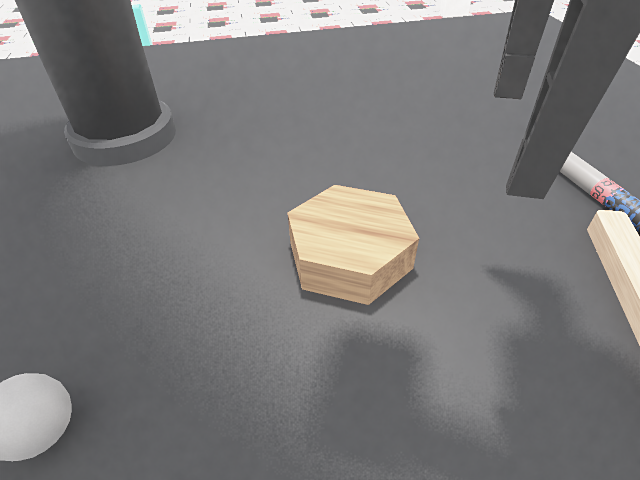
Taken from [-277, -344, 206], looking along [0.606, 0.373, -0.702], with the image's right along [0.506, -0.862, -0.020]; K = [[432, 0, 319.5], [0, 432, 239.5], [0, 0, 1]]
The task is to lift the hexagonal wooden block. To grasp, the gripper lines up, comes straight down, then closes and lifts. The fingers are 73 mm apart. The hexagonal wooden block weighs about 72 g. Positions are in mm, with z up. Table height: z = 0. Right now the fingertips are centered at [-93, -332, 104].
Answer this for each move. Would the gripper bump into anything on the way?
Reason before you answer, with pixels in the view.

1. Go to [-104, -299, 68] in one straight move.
Path of the gripper's tip: [514, 137] to [421, 194]
Height above the table: 104 mm to 68 mm
Nothing is in the way.
Answer: No.
